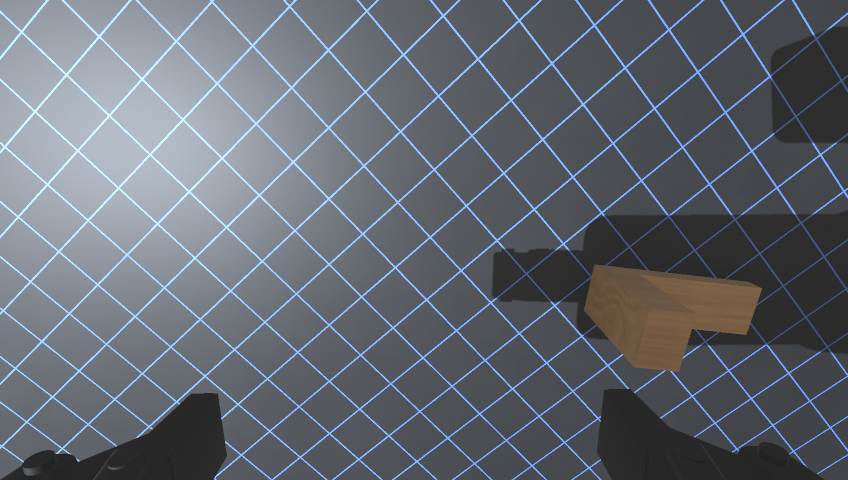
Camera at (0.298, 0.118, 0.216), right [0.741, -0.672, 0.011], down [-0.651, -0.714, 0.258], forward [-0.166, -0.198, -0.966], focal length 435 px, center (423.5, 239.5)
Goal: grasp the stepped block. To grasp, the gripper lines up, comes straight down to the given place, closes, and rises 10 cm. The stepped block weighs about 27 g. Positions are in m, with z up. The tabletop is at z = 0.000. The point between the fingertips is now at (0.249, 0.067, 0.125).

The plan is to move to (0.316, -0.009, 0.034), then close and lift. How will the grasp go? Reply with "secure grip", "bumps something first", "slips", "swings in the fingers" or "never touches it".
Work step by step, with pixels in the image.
Open fingertips: (536, 310) and (737, 308)
Their height above the table: 0.034 m
Way in: clear.
The fingers overlap it by 0.023 m from their tips.
Width at the pads: 0.020 m
Once gripped, the pads press on it head-on.
Weight: about 27 g
Center of mass: (653, 307), 0.015 m horizontally from the middle of where it's gripped
The pads can hold that.
Answer: secure grip
